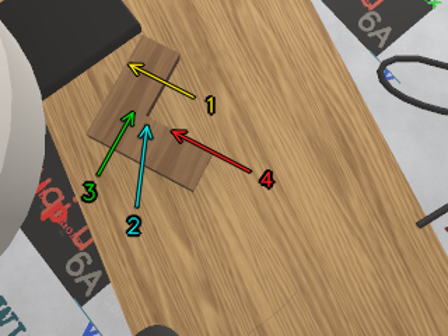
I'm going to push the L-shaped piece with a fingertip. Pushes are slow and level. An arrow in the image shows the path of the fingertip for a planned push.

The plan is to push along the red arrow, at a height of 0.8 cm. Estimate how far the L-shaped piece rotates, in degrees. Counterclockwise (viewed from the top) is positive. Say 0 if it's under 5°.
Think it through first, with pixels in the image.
The push goes from (249, 171) to (173, 131).
In the image, it goes mostly left.
The center of mass is at (148, 118).
The push's line passes through the center of mass.
Pushing left, through the center of mass, slides it with almost no turn.
Answer: 0
